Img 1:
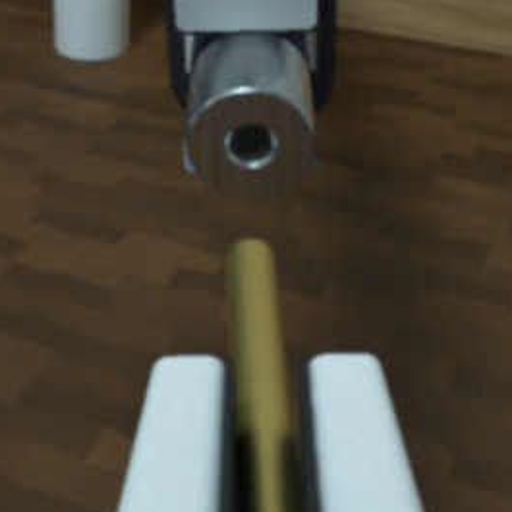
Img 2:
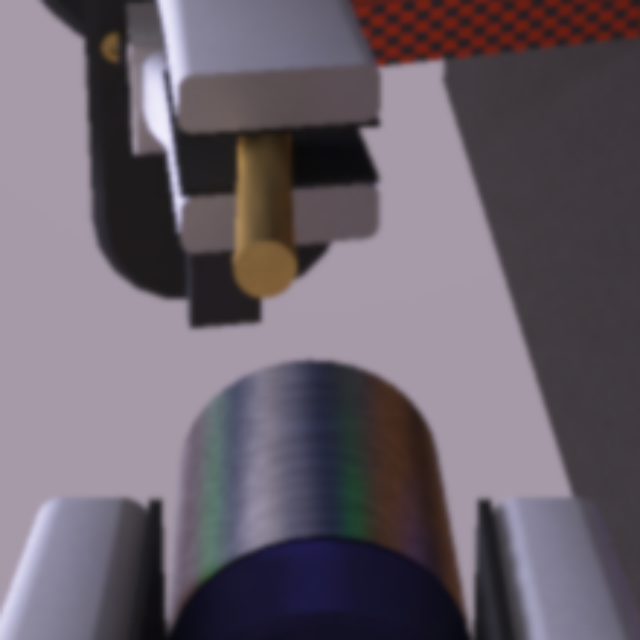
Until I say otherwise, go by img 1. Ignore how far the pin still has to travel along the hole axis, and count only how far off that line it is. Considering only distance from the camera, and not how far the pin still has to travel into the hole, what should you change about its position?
Move it farther from the camera
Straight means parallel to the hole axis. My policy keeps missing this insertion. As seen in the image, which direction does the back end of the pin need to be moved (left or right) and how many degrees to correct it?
Left, 3.1 degrees
